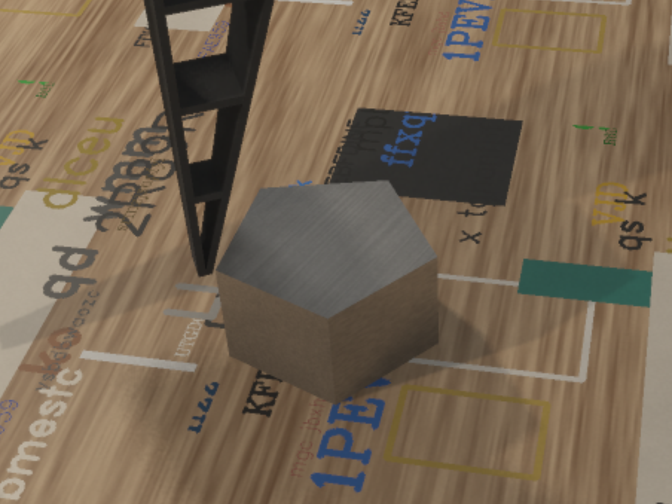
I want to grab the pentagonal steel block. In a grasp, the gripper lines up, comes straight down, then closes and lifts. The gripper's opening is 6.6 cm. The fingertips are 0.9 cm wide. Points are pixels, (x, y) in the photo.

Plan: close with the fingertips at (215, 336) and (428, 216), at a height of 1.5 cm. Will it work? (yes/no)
yes
